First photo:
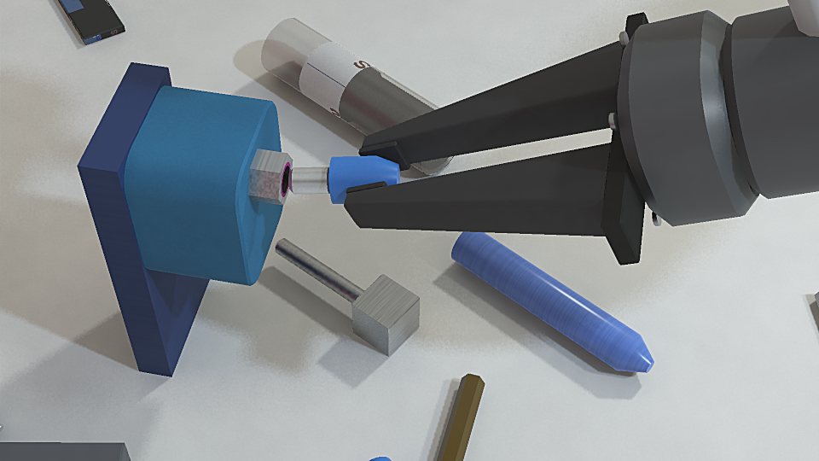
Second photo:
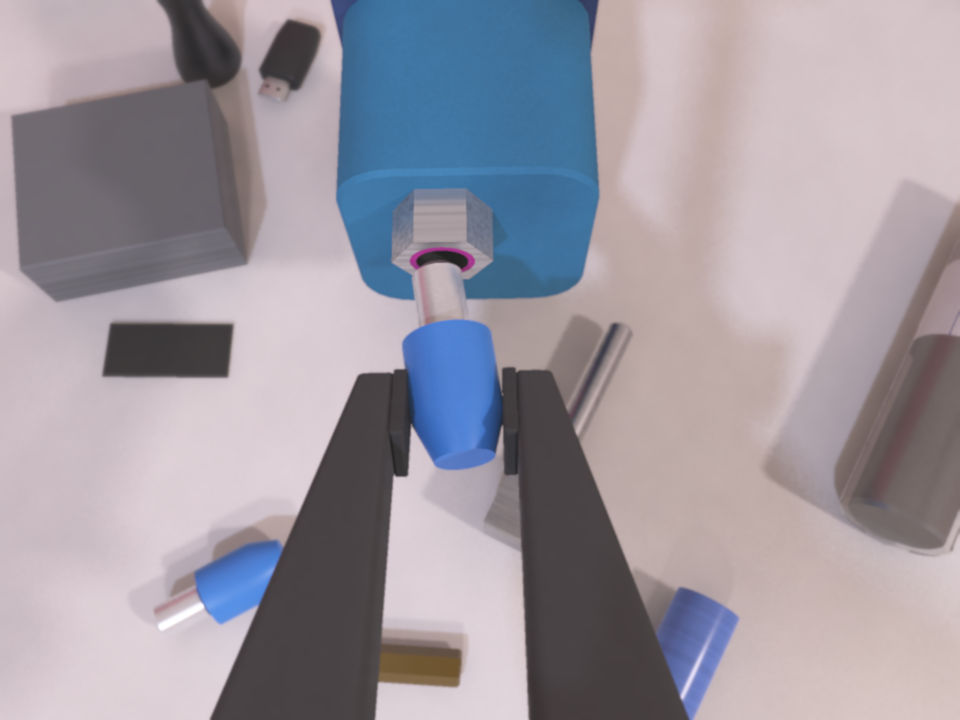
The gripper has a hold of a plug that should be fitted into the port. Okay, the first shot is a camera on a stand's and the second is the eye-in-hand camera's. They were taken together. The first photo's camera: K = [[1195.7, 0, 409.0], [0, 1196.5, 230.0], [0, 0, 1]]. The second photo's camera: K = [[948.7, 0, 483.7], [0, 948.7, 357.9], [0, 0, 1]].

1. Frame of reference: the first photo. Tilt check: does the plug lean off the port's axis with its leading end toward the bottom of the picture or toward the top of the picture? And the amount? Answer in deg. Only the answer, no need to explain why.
9 degrees down
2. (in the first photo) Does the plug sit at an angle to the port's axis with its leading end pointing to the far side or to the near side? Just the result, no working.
Near side
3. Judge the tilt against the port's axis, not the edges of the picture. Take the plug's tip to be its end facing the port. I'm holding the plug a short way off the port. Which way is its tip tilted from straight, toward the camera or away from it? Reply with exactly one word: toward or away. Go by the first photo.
toward
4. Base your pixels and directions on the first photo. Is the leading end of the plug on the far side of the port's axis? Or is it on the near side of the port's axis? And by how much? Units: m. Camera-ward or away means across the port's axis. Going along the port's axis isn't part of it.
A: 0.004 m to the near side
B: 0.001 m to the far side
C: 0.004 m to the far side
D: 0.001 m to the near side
D
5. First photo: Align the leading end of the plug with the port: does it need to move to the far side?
Yes
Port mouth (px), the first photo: [285, 179]
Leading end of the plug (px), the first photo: [290, 180]
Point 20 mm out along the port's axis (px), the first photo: [345, 188]
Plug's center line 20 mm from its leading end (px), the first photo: [351, 180]
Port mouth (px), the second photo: [442, 261]
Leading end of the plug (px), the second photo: [435, 269]
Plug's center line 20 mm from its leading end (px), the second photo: [451, 372]
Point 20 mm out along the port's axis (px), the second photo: [442, 368]
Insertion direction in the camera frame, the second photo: [-0.01, -0.94, 0.33]
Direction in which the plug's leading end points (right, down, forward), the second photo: [-0.15, -0.90, 0.41]
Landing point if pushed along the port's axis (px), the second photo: [435, 259]
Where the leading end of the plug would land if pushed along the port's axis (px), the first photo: [284, 180]
